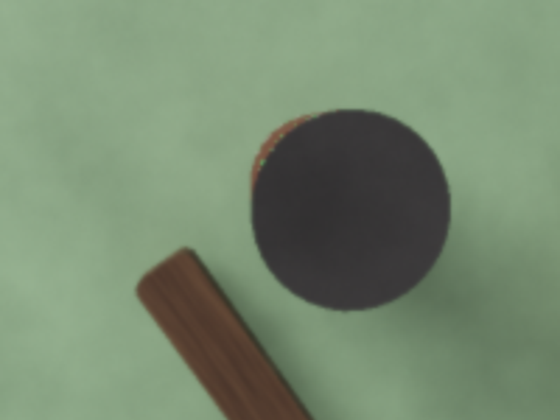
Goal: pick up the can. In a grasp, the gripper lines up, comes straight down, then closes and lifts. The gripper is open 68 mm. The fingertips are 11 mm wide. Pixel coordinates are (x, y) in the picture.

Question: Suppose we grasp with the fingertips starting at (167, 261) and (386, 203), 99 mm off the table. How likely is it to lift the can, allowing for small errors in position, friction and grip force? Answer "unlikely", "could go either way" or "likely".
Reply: unlikely
